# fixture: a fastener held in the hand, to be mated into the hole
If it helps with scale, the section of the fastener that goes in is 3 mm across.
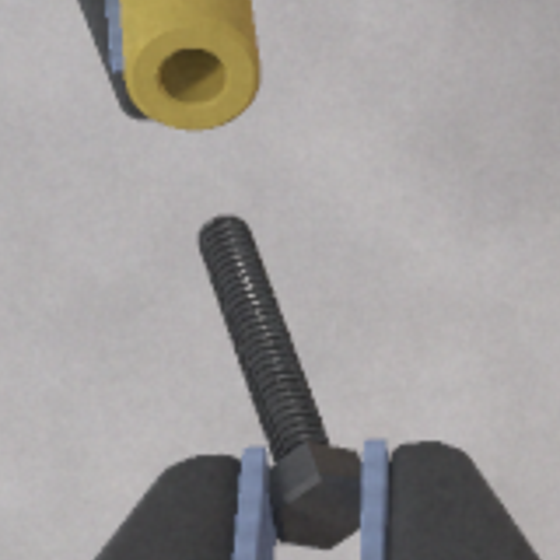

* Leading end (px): (223, 234)
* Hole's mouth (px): (193, 78)
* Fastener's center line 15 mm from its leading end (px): (286, 408)
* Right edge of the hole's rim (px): (226, 76)
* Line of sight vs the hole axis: 31.6°
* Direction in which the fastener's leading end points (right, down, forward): [-0.38, -0.64, 0.67]
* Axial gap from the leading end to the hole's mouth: 7 mm
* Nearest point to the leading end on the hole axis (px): (201, 149)
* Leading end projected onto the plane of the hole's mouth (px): (215, 162)
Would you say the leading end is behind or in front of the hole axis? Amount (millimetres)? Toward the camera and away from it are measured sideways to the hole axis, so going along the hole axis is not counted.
6 mm behind
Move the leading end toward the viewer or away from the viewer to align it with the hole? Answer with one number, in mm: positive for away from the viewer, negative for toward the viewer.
-6
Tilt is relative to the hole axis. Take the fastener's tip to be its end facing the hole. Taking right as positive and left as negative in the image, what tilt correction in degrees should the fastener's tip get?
8.2°
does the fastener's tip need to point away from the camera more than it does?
yes
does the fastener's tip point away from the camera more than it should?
no
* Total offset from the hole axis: 6 mm
